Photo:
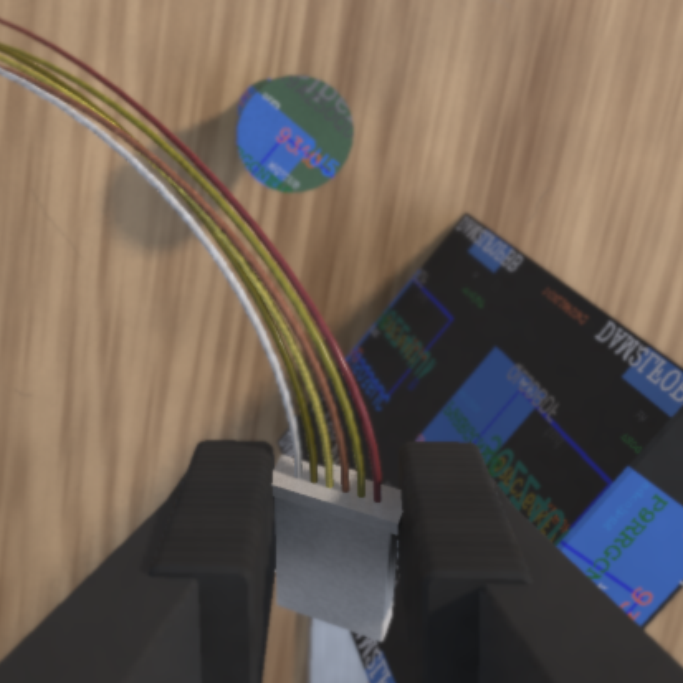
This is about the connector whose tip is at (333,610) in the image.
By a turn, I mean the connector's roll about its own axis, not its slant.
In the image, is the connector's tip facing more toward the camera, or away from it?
away

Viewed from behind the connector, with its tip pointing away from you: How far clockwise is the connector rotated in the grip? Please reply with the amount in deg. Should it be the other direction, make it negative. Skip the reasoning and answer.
+19

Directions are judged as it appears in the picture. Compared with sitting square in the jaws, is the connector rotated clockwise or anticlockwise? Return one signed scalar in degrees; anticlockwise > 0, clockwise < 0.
-19

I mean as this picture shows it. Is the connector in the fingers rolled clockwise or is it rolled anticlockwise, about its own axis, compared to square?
clockwise
